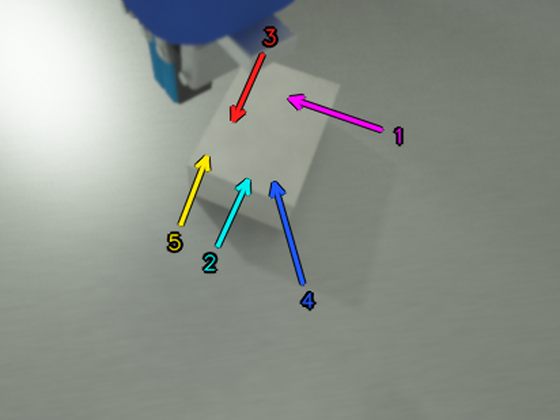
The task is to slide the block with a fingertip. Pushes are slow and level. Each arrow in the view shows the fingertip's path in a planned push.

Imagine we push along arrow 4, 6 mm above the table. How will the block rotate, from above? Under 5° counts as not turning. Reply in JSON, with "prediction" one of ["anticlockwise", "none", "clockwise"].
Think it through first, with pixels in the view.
The push goes from [302, 283] to [274, 183].
In the view, it goes mostly up.
The center of mass is at [264, 139]. Projected to the push's height, it's at [262, 148].
The push's line passes through the center of mass.
Pushing up, through the center of mass, slides it with almost no turn.
Answer: {"prediction": "none"}
